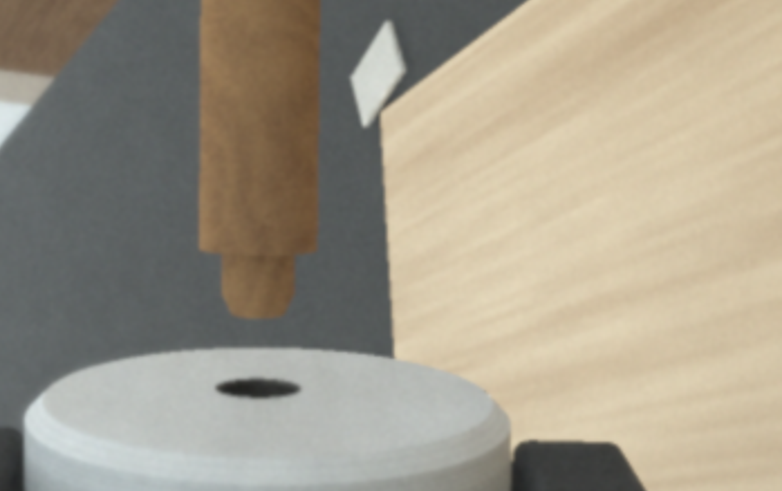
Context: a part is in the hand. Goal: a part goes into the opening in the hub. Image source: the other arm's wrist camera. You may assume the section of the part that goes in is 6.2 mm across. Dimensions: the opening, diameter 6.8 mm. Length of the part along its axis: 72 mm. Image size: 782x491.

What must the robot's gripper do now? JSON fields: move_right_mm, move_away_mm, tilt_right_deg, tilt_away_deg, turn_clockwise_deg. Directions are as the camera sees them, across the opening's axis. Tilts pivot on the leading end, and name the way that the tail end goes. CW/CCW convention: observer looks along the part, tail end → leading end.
{"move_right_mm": 0.1, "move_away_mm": 0.0, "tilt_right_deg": 0, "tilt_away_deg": 0, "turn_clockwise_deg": 0}
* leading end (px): (257, 314)
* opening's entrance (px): (258, 388)
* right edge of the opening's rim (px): (298, 388)
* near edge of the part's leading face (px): (257, 318)
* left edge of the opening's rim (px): (218, 387)
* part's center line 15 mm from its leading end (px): (259, 138)
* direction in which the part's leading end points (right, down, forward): [-0.01, 1.00, 0.04]

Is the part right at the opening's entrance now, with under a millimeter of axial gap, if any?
no
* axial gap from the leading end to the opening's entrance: 6.4 mm
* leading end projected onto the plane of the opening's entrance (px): (257, 388)
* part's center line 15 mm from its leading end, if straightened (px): (258, 138)
